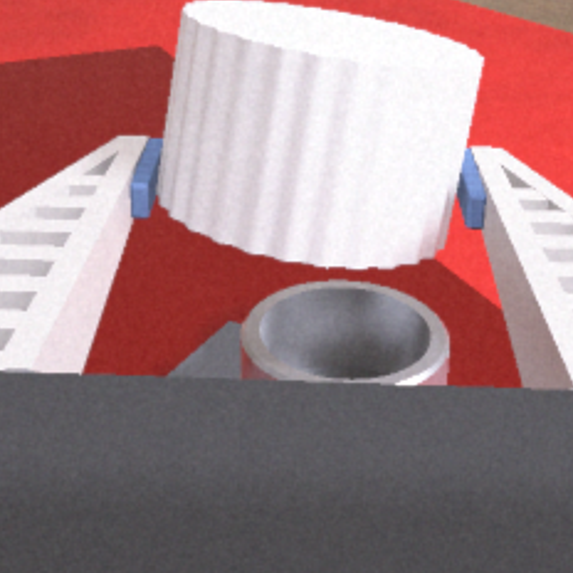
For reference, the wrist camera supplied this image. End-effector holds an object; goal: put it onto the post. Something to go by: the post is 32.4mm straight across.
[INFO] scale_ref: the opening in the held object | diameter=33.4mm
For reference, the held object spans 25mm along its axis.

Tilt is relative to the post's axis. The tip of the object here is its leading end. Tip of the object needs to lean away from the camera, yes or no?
Yes
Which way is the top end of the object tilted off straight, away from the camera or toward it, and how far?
Away from the camera, 7.0 degrees
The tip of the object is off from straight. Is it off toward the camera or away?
toward
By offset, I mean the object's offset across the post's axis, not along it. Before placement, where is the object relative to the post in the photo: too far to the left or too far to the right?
It's too far to the left.
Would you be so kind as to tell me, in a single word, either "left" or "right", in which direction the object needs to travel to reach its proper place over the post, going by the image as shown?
right
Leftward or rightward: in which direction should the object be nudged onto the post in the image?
Rightward
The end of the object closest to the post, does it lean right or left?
It leans left.
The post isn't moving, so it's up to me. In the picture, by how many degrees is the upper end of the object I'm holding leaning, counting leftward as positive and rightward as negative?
-7.7°
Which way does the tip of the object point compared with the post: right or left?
Left
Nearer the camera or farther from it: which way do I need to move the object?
Farther from it.
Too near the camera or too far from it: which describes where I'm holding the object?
Too near the camera.
